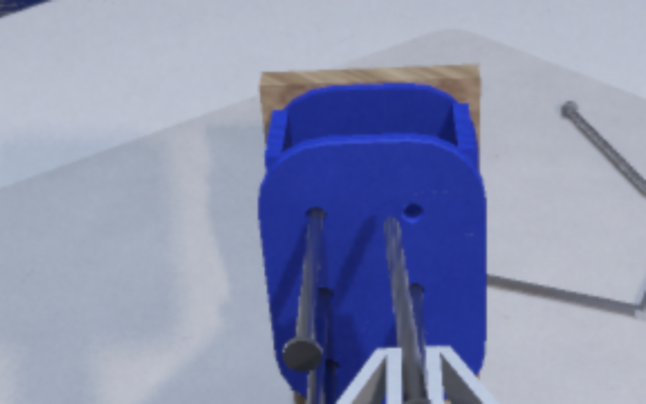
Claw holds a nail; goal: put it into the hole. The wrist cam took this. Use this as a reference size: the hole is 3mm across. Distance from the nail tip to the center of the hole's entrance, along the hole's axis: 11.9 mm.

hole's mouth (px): (412, 213)
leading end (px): (389, 215)
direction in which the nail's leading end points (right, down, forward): [-0.06, -0.42, 0.91]
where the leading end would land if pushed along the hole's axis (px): (389, 180)
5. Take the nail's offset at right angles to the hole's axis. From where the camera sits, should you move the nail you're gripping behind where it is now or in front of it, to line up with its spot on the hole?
Behind
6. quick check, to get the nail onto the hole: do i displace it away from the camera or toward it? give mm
away from the camera, 7 mm
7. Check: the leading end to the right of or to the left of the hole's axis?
left
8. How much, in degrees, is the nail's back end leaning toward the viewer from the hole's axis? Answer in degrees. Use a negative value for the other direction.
8
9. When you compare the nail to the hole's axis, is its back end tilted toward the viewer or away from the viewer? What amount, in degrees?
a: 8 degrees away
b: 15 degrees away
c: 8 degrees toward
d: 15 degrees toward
c
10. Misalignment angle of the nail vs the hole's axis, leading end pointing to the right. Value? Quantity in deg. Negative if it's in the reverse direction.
-3
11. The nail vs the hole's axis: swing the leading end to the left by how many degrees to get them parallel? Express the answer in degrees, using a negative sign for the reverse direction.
-3
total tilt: 8 degrees
